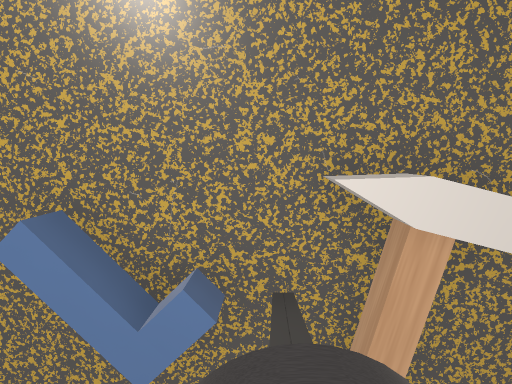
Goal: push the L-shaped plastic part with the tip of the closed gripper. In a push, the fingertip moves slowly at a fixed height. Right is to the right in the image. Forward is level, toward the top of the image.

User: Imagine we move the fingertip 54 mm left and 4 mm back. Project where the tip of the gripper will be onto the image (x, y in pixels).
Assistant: [199, 301]

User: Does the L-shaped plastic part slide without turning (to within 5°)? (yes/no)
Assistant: yes

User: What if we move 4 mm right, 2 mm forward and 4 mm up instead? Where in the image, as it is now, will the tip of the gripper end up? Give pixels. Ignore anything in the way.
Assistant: [290, 296]
